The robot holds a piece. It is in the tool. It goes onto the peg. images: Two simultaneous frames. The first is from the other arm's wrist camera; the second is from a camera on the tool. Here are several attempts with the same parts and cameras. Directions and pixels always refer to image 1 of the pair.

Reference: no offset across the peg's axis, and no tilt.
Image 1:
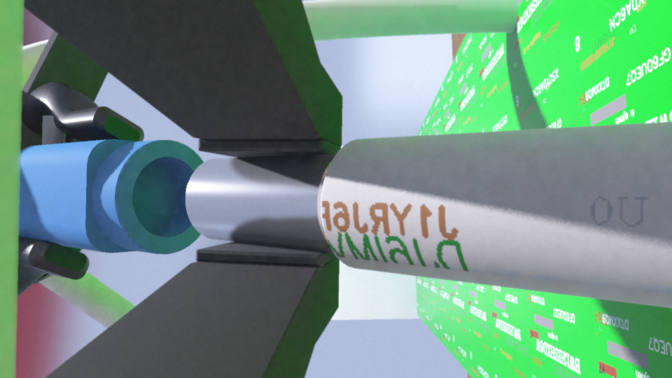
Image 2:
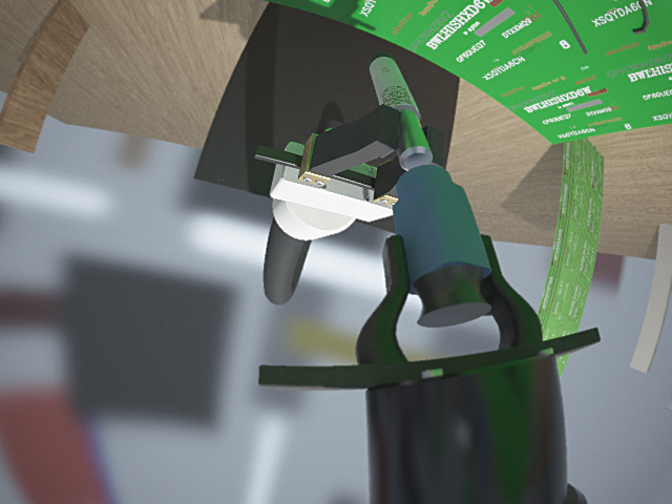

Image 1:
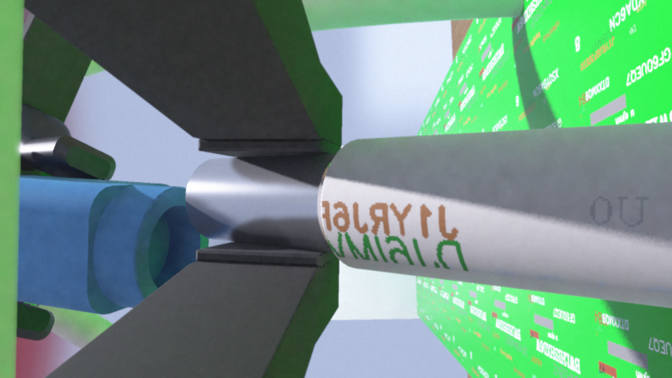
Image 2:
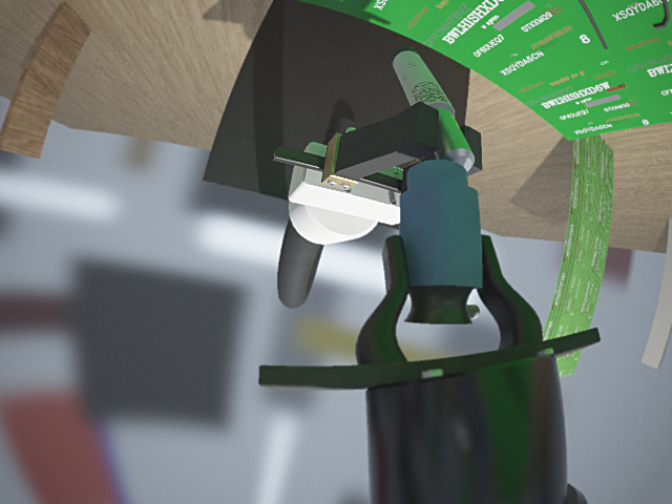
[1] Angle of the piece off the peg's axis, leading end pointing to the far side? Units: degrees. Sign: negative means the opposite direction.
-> +20
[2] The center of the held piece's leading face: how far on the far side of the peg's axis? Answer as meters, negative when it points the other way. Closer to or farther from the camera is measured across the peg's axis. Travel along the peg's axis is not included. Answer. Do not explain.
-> -0.0037
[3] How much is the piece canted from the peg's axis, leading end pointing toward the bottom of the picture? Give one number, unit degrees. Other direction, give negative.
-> 0
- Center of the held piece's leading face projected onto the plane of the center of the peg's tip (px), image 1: (191, 251)
